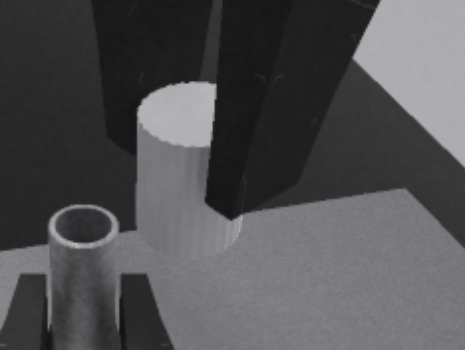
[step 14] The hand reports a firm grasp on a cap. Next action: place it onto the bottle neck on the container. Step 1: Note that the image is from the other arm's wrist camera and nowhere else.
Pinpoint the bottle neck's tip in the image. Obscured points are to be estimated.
[83, 224]

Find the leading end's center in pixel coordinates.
[188, 223]

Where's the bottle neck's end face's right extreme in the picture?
[118, 226]

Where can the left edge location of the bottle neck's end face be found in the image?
[48, 223]

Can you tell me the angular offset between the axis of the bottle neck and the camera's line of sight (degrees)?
52

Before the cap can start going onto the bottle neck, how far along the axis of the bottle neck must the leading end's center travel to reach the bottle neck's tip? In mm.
3 mm

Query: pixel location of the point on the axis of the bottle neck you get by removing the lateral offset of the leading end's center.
[83, 206]

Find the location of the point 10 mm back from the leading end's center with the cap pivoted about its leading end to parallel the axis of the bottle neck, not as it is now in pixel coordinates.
[195, 162]

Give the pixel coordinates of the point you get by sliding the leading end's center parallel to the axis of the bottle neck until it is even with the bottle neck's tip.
[185, 242]

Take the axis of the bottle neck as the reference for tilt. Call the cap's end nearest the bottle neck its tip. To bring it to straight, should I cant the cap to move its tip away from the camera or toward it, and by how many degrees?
Tip toward the camera, 2°

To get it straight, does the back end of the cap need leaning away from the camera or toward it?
Away from the camera

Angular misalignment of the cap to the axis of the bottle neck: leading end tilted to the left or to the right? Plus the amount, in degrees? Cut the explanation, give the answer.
2° right

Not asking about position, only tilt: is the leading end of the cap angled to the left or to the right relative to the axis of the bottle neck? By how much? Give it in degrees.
2° right

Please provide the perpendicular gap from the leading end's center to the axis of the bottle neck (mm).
15
